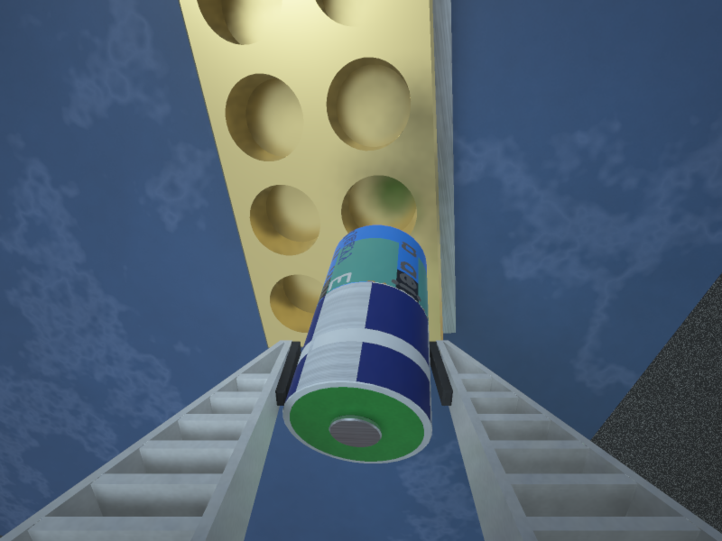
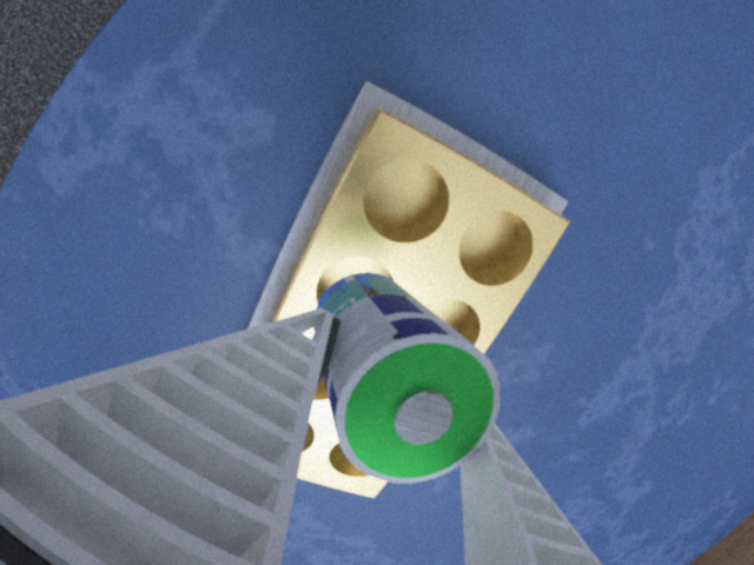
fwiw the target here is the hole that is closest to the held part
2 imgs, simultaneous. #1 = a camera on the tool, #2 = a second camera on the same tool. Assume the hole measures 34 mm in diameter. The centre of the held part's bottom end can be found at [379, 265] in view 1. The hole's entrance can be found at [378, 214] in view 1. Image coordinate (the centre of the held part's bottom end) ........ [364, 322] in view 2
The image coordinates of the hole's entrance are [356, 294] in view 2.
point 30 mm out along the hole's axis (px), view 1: [371, 234]

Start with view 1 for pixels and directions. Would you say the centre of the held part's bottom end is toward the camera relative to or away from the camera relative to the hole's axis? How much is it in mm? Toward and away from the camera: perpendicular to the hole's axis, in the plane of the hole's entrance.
away, 7.1 mm

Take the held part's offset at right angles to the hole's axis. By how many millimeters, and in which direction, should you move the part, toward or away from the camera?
7.1 mm toward the camera
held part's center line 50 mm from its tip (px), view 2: [407, 391]
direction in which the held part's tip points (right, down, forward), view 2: [-0.26, -0.19, 0.95]
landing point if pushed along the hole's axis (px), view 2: [359, 274]
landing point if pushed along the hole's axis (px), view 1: [386, 232]
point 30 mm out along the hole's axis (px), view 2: [359, 331]

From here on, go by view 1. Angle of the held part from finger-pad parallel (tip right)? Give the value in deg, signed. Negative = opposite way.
7

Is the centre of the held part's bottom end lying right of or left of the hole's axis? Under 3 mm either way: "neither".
right

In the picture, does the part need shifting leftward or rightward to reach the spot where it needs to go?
It needs shifting leftward.

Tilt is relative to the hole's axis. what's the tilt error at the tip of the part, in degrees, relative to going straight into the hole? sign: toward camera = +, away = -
+13°
